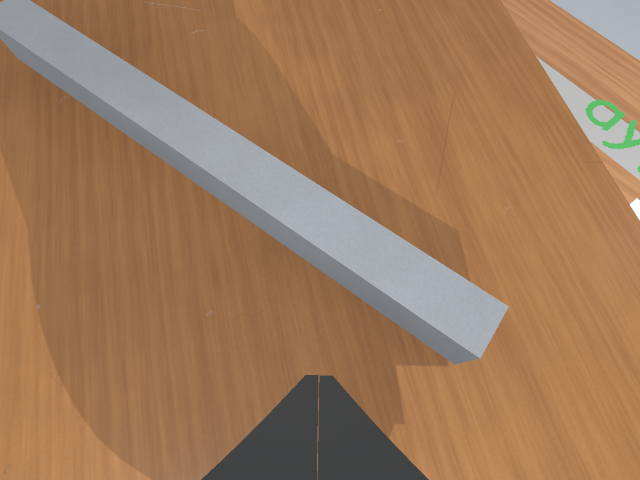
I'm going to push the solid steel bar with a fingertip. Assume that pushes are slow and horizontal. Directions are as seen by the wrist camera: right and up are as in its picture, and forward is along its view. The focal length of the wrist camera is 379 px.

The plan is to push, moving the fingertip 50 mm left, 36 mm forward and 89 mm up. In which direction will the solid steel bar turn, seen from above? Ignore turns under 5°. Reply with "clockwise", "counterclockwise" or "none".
none
